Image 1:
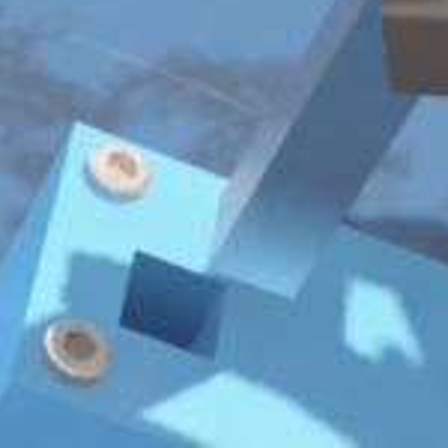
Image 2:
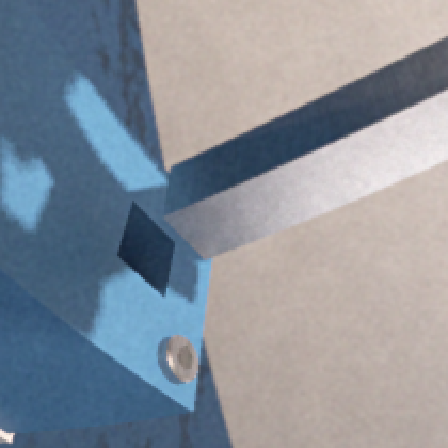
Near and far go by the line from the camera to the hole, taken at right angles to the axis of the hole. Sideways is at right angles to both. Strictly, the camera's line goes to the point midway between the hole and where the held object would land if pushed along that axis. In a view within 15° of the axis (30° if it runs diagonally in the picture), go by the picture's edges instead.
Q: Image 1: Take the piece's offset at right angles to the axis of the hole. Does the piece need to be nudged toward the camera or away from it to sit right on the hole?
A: Toward it
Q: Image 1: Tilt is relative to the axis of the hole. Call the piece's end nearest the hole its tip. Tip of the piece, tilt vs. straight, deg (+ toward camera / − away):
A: -3°
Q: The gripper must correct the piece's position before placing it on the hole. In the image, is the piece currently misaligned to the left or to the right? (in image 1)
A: To the right
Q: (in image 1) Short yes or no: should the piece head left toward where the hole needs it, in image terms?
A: Yes
